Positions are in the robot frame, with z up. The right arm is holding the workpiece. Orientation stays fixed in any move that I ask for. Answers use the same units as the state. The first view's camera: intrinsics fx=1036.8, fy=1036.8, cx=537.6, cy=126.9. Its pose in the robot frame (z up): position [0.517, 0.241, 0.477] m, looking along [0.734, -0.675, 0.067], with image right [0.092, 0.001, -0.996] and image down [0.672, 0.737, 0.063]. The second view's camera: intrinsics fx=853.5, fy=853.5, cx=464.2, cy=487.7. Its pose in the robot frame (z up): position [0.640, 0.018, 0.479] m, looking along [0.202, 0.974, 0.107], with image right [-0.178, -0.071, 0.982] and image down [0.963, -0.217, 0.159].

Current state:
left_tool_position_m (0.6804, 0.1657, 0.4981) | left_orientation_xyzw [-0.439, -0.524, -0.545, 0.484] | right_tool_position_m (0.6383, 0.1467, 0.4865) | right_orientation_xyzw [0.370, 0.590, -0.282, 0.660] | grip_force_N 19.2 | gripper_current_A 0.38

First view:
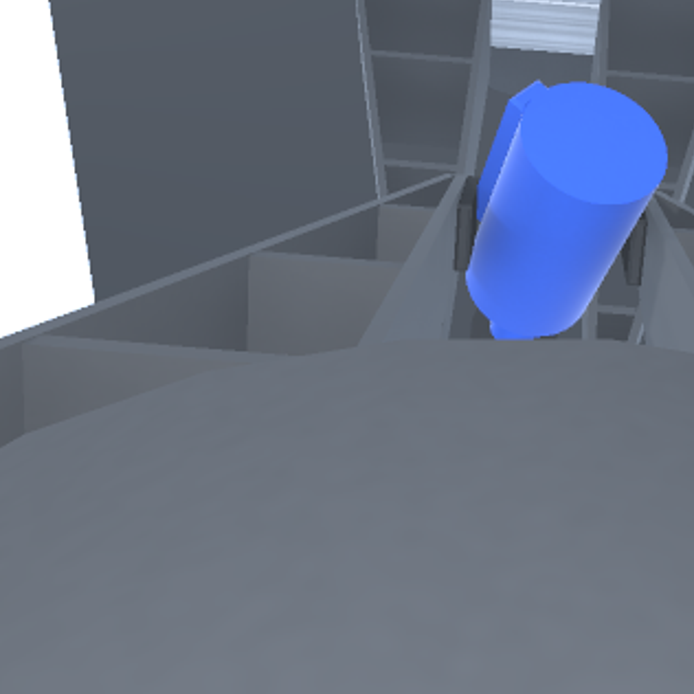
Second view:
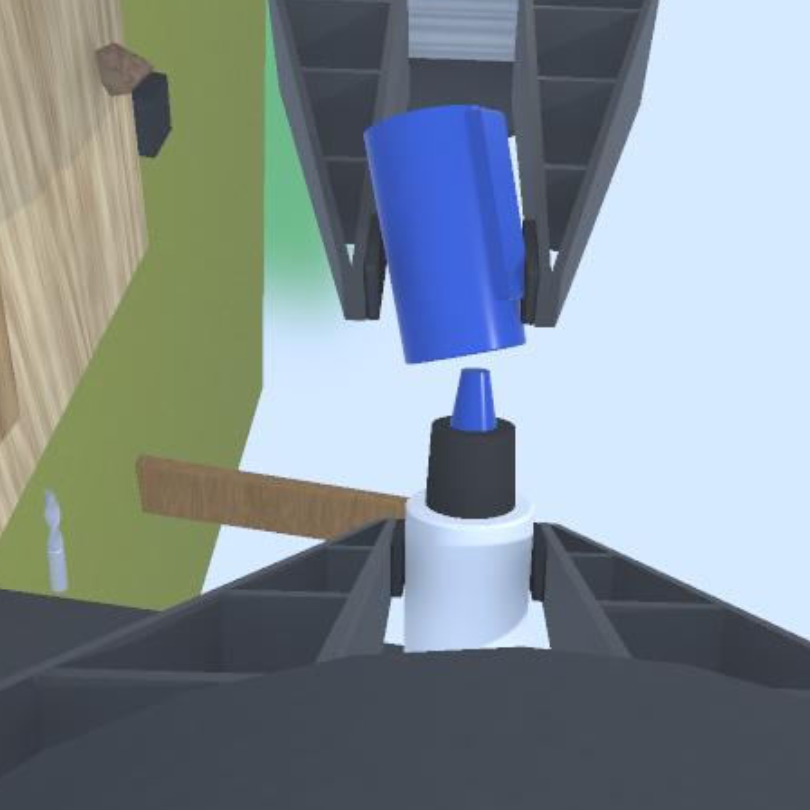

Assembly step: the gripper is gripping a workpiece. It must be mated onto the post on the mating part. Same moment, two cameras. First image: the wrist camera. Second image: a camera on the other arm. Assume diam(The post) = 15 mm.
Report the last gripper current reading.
0.38 A

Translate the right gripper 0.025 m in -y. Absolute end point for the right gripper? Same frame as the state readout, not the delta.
(0.6383, 0.1217, 0.4865)
